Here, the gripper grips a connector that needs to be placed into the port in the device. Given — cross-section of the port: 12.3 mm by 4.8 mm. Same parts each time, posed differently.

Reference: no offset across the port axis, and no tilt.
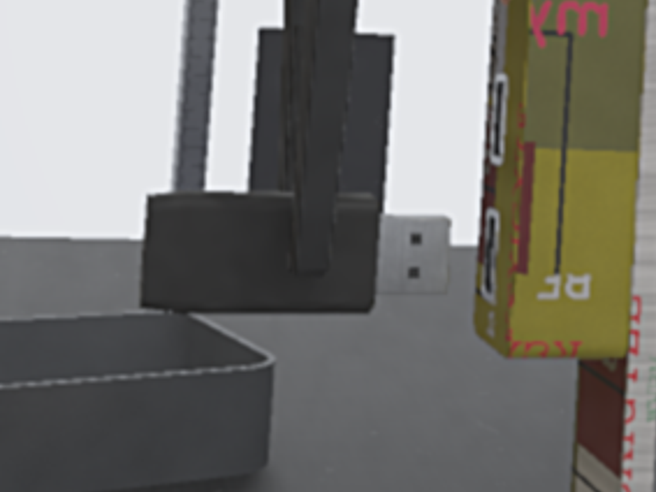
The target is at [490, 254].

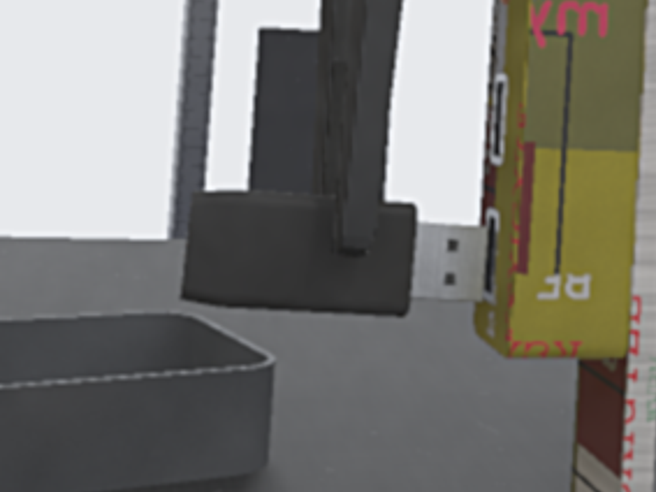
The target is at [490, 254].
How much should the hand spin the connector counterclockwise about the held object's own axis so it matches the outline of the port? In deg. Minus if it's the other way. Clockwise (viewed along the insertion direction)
-6
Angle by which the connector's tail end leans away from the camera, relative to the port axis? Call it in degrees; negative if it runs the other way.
4
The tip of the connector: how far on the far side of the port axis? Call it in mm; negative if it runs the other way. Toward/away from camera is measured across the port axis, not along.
1
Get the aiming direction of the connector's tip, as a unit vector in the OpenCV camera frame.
[0.96, 0.11, 0.24]

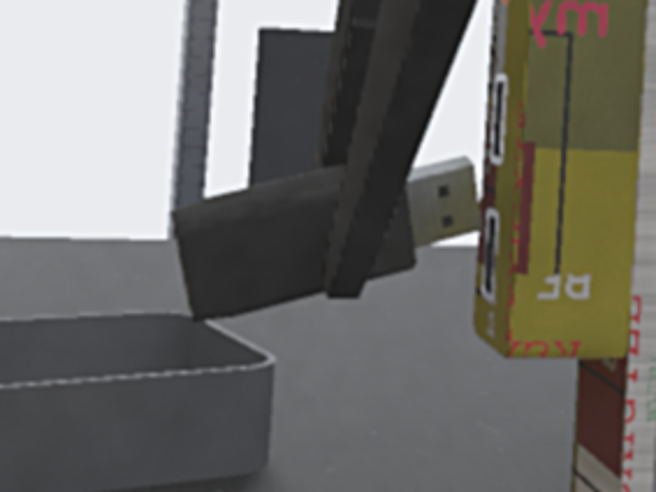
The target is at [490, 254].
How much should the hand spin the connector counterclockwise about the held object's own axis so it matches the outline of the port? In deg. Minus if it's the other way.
15
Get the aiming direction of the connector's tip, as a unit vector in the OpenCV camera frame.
[0.93, -0.19, 0.32]

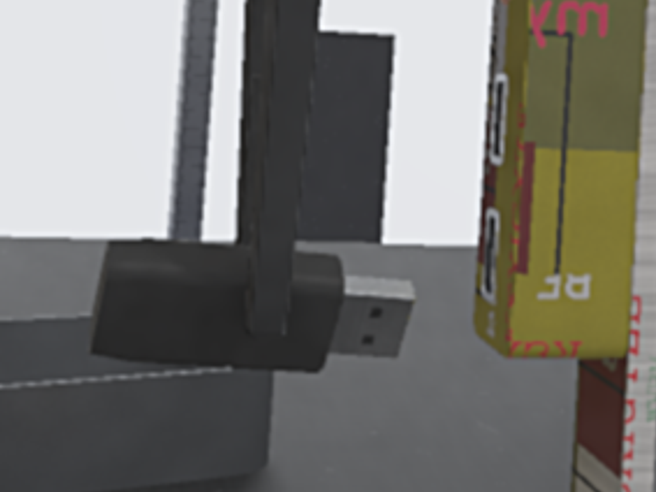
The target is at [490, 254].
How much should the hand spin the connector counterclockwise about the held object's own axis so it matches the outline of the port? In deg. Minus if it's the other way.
27
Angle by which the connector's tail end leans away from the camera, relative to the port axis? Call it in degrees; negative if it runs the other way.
-4
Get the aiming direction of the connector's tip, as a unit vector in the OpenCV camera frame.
[0.92, 0.16, 0.35]

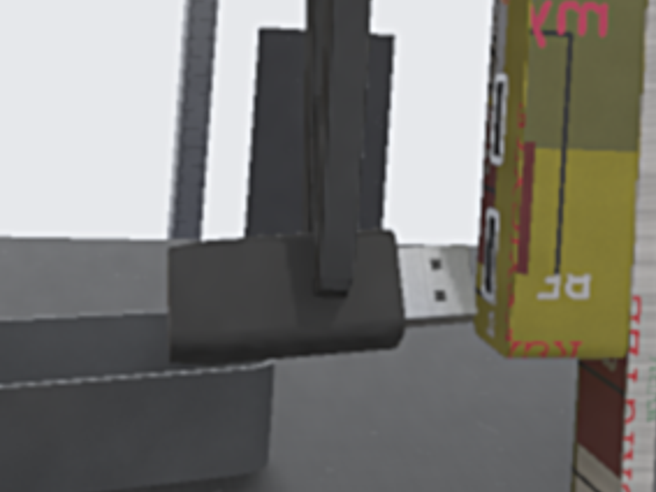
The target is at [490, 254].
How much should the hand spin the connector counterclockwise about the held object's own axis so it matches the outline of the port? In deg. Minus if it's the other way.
-31
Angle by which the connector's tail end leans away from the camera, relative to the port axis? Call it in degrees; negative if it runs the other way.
1
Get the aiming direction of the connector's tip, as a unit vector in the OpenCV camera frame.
[0.95, 0.00, 0.30]

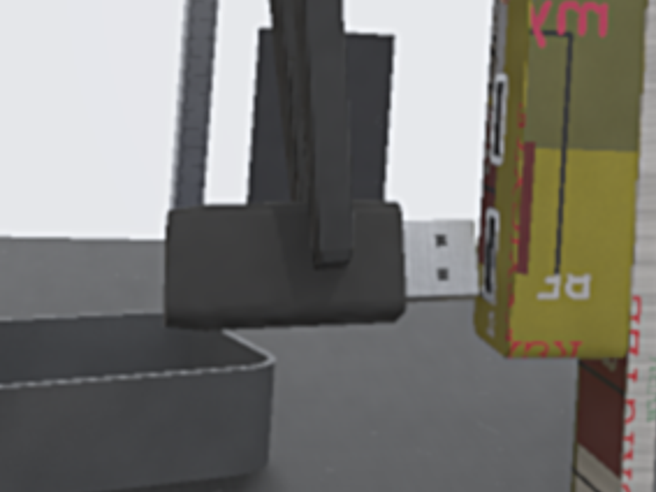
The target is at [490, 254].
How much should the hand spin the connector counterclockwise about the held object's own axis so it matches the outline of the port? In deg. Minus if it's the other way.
-21
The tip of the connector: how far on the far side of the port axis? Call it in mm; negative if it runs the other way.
-5
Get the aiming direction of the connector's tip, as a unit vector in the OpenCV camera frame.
[0.95, 0.03, 0.31]

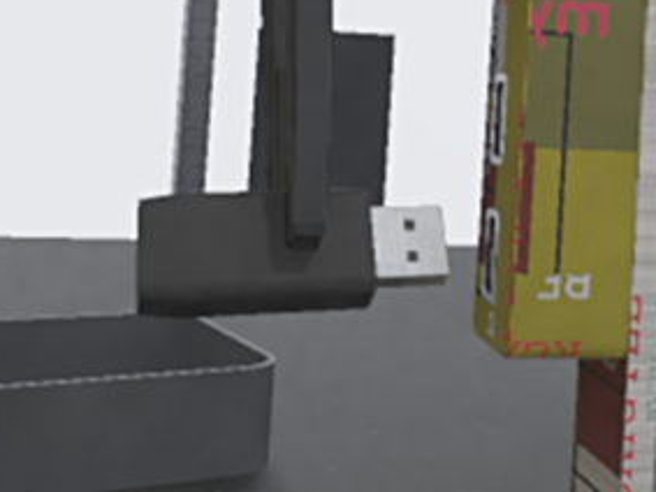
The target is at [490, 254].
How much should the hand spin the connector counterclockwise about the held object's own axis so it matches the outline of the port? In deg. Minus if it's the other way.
-32
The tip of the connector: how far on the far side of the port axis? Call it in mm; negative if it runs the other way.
-1
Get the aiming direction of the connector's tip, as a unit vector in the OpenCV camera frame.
[0.95, 0.02, 0.31]

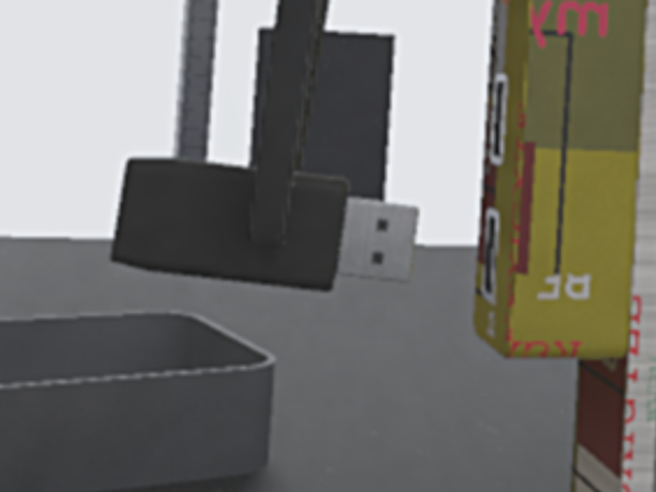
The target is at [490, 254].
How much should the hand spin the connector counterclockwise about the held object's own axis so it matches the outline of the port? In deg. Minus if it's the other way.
-1
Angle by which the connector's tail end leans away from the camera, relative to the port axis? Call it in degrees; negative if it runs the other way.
11
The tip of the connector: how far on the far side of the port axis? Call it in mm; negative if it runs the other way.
5
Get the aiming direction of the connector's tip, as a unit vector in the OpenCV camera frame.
[0.98, 0.14, 0.11]
